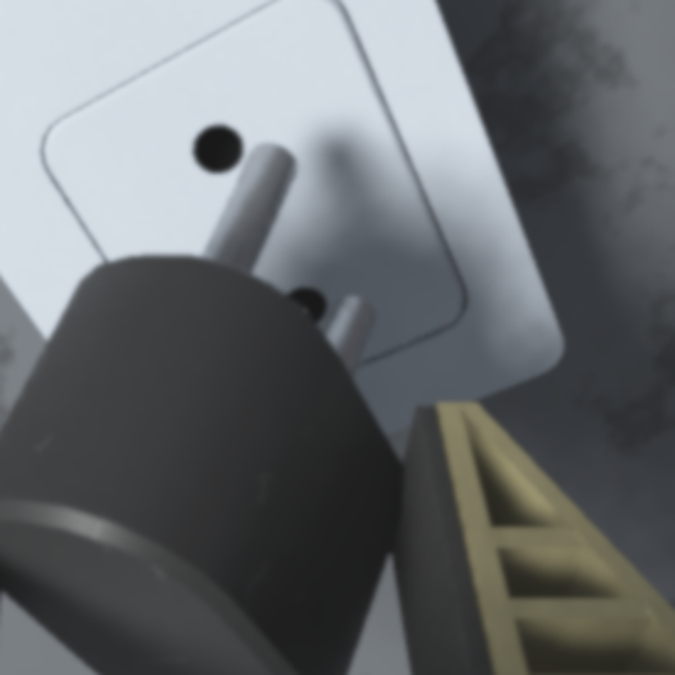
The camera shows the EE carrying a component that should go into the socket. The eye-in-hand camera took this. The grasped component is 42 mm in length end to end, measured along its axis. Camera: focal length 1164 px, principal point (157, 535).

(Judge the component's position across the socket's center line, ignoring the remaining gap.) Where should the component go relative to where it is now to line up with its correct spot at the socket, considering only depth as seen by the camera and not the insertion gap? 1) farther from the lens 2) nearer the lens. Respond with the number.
1
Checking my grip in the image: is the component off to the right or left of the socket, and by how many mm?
Right, 5 mm
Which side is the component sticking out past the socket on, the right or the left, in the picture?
right
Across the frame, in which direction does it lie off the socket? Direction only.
right
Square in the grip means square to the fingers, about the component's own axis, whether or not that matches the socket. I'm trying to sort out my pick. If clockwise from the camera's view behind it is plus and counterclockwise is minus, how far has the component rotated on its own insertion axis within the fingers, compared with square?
-32°
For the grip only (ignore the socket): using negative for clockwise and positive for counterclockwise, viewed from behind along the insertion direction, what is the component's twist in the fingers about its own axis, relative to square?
32°
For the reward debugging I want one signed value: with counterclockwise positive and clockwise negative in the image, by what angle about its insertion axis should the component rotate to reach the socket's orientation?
2°
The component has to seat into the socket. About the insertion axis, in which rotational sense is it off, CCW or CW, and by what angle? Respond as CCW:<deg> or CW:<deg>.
CW:2
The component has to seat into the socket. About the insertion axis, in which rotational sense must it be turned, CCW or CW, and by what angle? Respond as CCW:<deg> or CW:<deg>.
CCW:2
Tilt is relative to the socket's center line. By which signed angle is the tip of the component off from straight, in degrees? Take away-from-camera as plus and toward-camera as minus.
-18°
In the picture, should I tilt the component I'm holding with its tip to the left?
Yes
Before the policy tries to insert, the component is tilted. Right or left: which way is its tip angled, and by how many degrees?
Right, 24 degrees
